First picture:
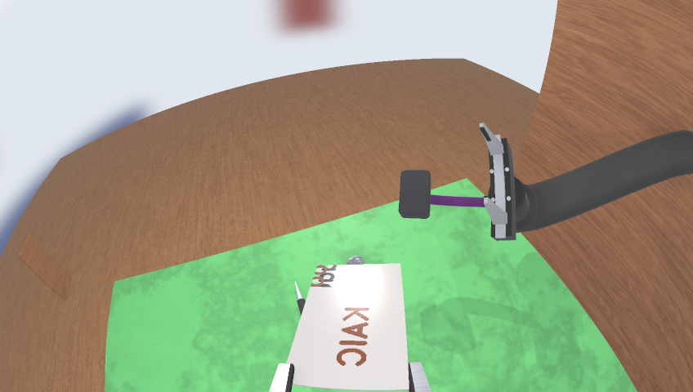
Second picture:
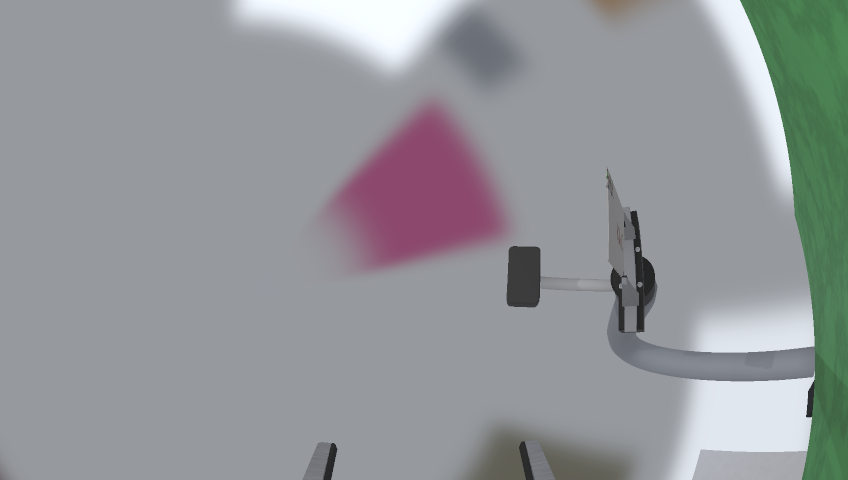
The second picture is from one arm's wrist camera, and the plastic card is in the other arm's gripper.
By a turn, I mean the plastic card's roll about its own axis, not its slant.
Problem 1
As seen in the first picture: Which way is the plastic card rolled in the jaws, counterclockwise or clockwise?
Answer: Counterclockwise
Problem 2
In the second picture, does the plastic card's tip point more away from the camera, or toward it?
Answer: Toward
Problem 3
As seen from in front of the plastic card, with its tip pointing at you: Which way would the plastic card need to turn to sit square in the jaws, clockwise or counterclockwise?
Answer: Counterclockwise
